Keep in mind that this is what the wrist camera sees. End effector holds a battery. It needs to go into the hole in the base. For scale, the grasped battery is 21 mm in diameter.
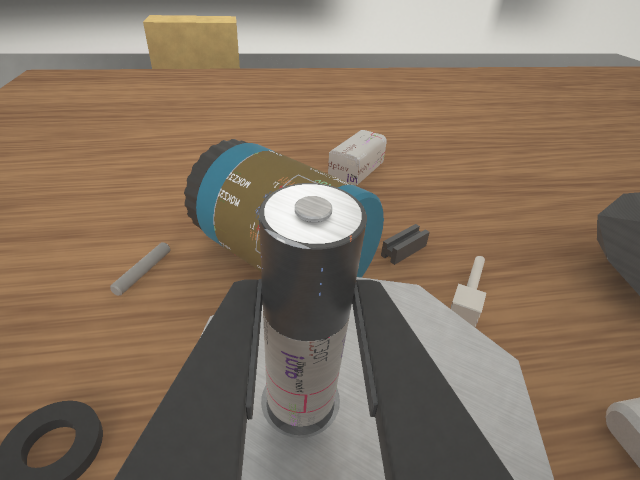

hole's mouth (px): [300, 399]
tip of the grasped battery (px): [300, 392]
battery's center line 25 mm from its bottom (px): [304, 345]
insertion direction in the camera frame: [-0.04, 0.80, 0.60]
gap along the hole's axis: 8.3 mm
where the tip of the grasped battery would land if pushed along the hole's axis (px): [300, 407]
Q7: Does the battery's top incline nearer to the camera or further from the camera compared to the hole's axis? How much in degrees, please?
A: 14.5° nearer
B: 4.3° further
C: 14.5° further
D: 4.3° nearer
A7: D
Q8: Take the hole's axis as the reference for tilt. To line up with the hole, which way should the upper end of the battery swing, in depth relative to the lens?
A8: Away from the lens
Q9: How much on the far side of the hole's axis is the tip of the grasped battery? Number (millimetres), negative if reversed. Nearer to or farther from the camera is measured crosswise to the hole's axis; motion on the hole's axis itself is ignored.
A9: -3.0
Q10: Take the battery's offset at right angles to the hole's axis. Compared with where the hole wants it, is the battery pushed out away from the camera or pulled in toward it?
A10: Pulled in
